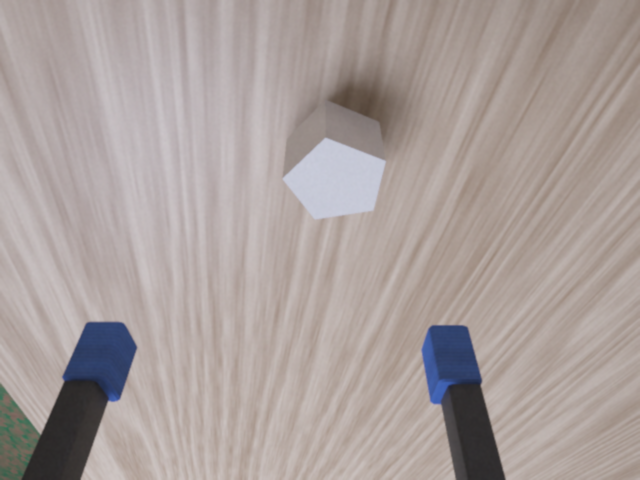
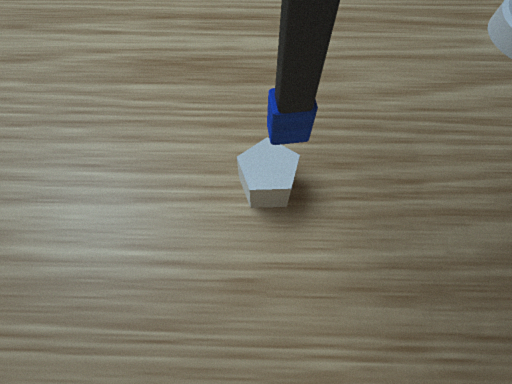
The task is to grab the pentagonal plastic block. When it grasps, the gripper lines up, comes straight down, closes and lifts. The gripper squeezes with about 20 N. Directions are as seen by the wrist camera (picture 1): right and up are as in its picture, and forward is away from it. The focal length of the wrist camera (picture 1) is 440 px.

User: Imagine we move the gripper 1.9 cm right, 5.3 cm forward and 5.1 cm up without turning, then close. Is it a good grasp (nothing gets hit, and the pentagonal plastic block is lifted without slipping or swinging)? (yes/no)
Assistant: yes
